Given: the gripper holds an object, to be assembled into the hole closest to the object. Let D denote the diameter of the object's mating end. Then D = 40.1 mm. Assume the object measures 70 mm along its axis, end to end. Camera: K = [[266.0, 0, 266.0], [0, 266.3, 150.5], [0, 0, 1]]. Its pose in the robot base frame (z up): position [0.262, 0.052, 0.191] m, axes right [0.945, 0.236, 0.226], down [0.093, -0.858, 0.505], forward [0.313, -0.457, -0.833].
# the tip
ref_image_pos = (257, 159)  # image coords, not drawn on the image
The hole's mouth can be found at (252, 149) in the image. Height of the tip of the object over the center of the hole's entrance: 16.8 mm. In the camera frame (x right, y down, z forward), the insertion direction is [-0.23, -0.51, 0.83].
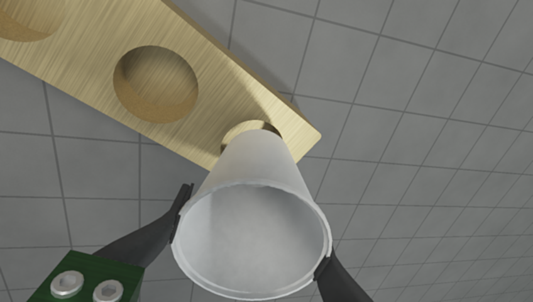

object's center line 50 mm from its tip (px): (253, 214)
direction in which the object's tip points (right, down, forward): [0.00, -0.44, 0.90]
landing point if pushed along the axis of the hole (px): (252, 146)
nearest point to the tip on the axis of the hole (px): (257, 163)

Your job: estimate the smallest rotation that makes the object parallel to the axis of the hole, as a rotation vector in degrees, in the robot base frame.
[2, 14, 0]

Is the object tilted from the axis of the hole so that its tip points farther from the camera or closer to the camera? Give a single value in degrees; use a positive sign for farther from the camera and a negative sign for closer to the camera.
8

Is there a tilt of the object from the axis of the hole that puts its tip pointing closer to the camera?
no

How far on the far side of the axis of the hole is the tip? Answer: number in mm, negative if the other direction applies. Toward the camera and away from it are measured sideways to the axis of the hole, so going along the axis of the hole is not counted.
-2.7

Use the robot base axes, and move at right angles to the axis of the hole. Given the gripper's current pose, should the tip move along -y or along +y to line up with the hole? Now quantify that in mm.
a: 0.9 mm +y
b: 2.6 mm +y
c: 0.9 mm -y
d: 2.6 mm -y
d

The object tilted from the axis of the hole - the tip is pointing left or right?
right

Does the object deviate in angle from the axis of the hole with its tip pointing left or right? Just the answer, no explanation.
right

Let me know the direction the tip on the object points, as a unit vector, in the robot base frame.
[0.24, -0.03, -0.97]
